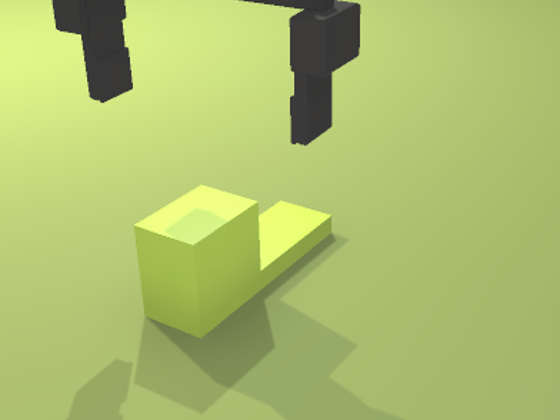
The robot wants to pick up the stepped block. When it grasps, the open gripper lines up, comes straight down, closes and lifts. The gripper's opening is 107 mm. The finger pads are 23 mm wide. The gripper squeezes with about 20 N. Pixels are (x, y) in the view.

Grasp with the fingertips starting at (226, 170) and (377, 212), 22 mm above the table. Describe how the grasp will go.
The fingers miss it, and close on air.
